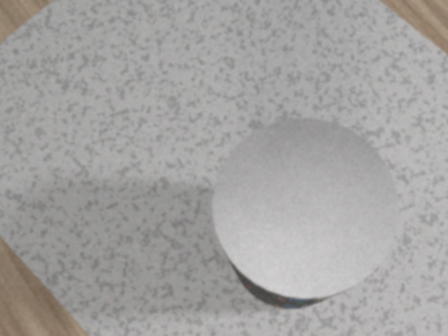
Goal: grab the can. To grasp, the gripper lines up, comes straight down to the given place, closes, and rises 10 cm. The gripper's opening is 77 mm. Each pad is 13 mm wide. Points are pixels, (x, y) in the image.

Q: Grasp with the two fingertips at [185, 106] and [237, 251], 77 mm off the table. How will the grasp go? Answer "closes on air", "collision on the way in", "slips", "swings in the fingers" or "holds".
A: collision on the way in
